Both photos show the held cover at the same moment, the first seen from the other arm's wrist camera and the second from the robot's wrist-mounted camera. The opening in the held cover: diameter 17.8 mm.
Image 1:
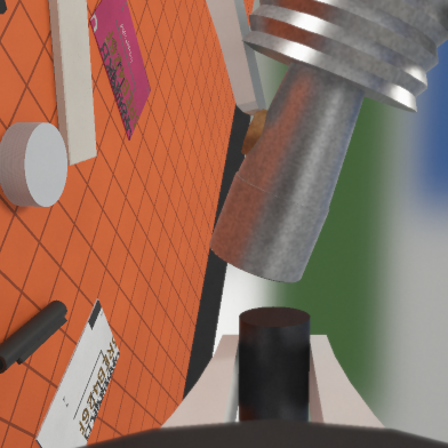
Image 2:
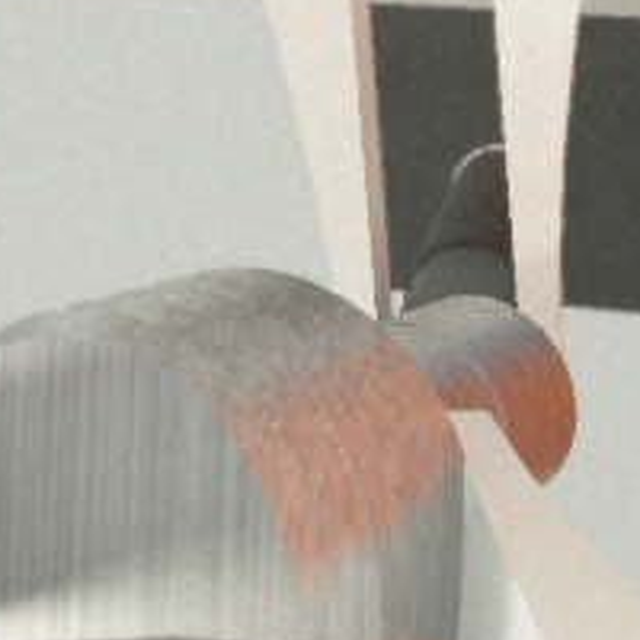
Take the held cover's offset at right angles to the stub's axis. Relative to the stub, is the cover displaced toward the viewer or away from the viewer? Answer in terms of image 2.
Toward the viewer
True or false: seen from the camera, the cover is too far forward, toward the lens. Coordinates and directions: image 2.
True
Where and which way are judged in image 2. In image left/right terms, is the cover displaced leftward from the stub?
No
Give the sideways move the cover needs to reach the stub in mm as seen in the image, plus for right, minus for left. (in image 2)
-3.6 mm
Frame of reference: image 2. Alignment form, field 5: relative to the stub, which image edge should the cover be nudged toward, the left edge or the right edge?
Left edge
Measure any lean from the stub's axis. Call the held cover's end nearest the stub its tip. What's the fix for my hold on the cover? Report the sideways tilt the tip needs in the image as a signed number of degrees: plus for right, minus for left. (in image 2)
-21.1°
